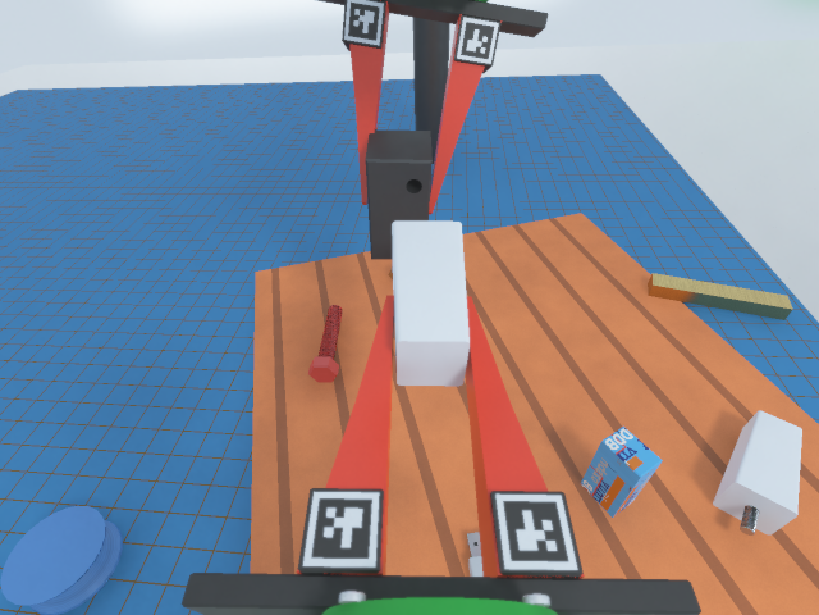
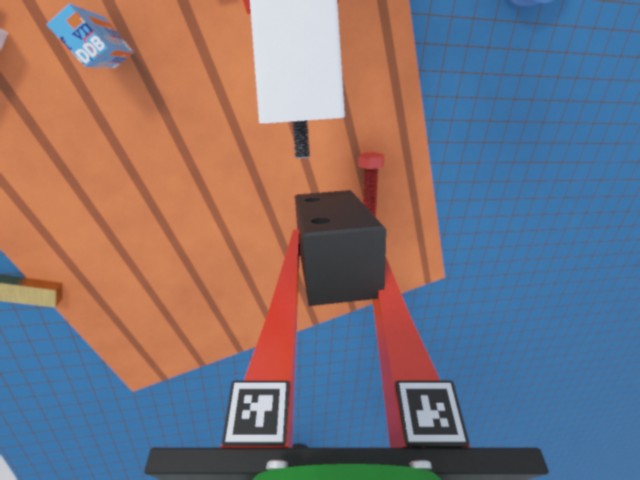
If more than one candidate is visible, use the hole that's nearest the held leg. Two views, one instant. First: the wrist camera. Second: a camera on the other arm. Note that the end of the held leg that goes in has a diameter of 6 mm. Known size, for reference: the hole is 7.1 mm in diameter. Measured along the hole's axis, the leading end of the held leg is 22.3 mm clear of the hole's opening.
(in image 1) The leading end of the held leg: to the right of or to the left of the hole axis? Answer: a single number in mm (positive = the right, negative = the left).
4.1

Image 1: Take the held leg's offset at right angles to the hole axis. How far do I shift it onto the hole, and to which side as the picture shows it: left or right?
4.1 mm to the left

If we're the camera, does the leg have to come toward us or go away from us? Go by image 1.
toward us

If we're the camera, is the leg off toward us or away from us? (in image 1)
away from us

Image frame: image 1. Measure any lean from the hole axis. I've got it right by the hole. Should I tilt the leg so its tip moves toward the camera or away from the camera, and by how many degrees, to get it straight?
Tip toward the camera, 4°

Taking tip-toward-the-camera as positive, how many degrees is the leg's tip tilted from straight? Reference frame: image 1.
-4 degrees
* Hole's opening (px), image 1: (414, 186)
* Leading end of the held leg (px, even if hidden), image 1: (424, 230)
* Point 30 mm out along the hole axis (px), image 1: (414, 227)
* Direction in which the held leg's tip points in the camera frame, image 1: [0.00, -0.70, 0.71]
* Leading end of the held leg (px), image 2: (302, 156)
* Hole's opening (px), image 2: (320, 220)
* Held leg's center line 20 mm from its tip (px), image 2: (298, 96)
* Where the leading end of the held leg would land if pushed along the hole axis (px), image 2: (306, 215)
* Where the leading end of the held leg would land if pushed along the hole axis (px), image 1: (423, 201)

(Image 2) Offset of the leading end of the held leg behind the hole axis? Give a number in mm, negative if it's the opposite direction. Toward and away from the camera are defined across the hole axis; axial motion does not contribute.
7.0

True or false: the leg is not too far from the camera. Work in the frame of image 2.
False
